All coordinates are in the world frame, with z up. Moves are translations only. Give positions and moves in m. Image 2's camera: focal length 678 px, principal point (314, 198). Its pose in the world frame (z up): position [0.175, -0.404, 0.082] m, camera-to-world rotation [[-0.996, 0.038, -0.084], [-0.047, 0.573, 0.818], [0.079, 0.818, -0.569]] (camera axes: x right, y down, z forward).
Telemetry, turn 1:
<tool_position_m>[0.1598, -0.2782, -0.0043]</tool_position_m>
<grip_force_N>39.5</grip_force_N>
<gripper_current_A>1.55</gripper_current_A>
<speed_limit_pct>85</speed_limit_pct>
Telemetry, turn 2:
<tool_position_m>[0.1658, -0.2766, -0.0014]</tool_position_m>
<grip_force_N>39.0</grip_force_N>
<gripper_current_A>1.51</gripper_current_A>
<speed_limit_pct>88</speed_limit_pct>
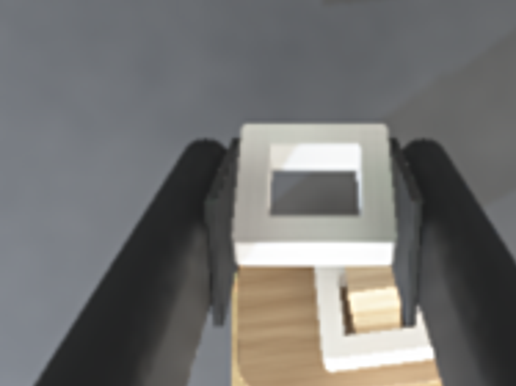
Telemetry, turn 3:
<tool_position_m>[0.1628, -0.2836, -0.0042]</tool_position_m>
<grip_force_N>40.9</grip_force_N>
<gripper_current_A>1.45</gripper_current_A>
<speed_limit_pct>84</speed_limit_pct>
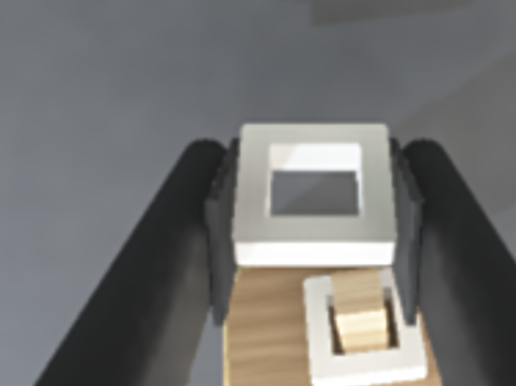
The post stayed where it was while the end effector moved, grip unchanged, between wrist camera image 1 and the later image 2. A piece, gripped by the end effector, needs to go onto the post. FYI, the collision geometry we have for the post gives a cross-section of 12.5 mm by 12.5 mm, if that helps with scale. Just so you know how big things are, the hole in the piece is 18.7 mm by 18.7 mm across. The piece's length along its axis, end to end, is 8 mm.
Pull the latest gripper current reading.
1.45 A

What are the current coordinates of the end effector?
[0.1628, -0.2836, -0.0042]
